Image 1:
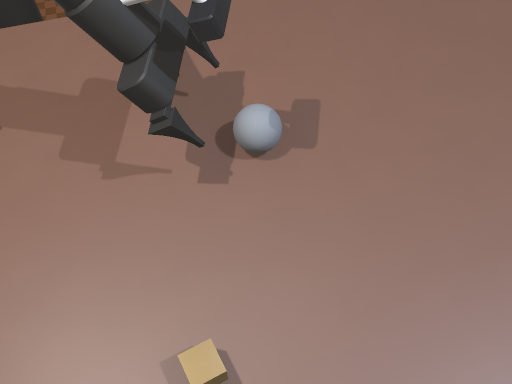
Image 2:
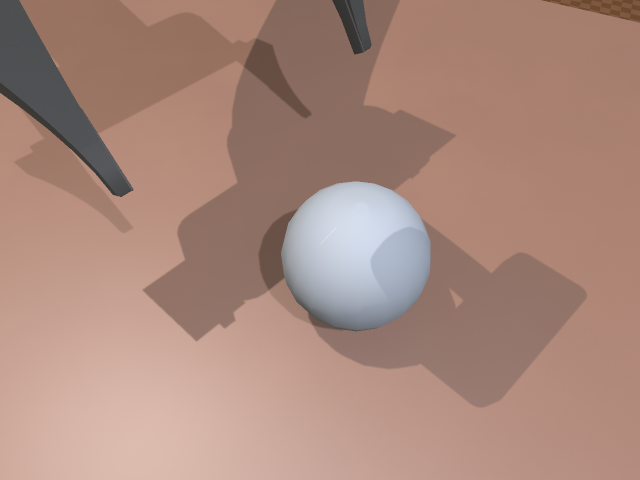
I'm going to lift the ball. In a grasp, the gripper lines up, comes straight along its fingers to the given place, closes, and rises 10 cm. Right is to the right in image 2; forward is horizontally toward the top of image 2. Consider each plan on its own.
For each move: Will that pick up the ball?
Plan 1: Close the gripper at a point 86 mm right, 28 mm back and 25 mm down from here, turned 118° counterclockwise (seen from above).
No
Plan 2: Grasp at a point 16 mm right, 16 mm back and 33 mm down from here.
No
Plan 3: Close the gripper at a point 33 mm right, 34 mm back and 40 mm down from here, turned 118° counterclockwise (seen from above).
Yes
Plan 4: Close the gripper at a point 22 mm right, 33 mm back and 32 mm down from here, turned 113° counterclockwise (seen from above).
Yes
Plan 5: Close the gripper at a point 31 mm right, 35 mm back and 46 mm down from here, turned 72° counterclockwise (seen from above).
Yes
